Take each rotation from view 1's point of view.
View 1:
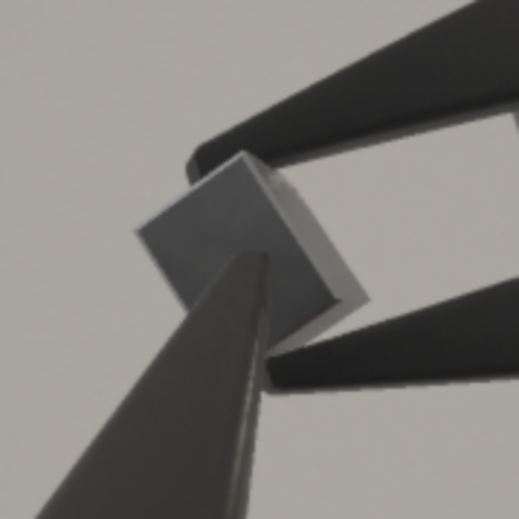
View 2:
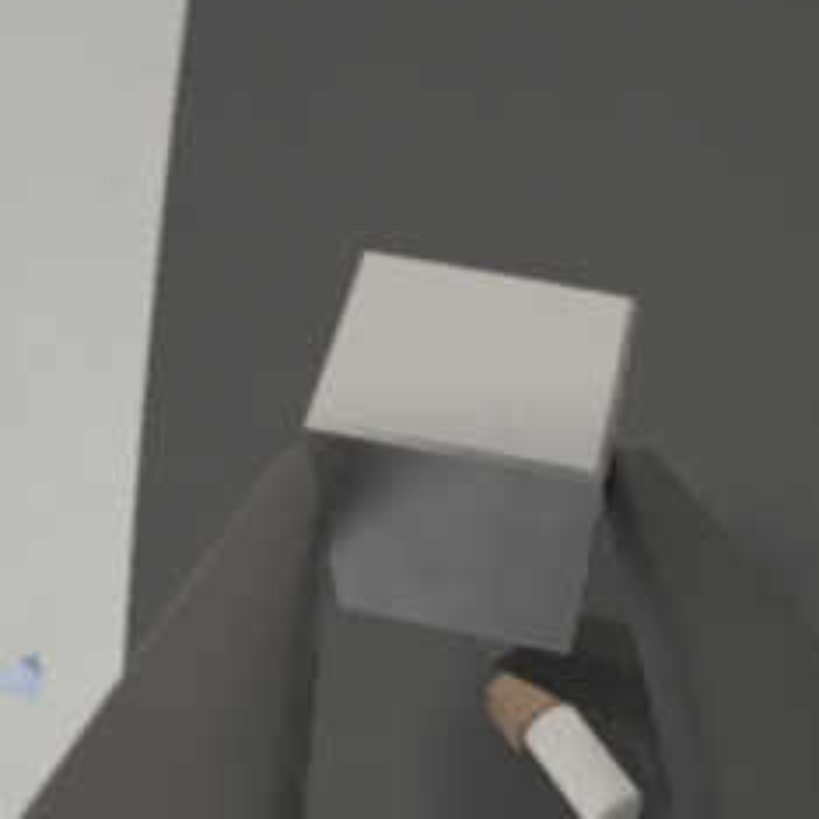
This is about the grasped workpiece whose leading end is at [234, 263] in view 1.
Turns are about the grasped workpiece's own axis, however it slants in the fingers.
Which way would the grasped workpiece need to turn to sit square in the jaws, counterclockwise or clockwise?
clockwise
